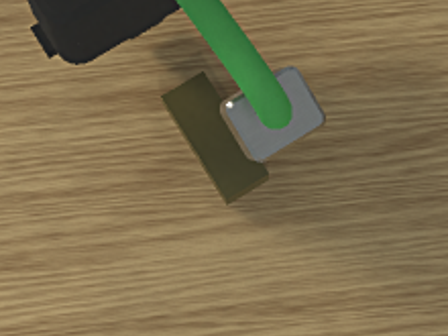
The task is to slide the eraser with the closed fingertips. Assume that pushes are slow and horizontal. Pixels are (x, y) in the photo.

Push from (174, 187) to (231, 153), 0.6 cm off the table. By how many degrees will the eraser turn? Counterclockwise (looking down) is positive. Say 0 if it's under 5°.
39
